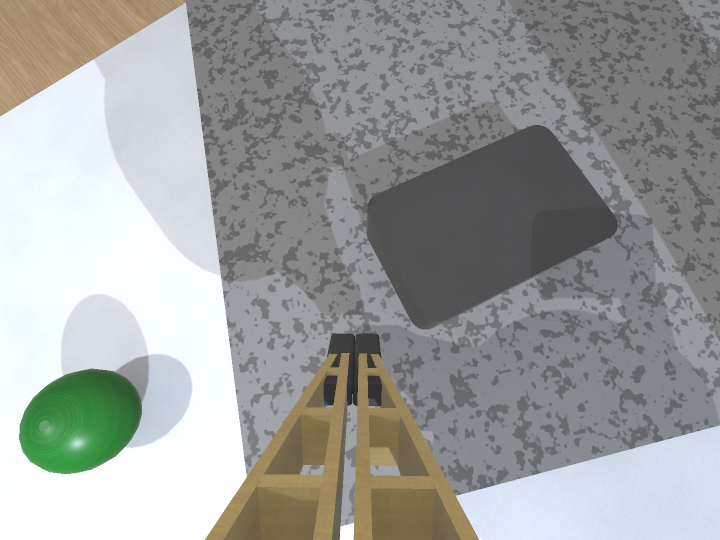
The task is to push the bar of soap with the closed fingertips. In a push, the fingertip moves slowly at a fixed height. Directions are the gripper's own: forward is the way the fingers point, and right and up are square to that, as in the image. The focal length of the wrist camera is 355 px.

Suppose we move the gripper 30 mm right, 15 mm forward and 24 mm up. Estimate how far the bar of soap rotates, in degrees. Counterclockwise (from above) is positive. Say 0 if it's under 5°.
0

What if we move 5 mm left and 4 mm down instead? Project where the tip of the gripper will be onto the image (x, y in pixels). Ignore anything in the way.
[342, 352]
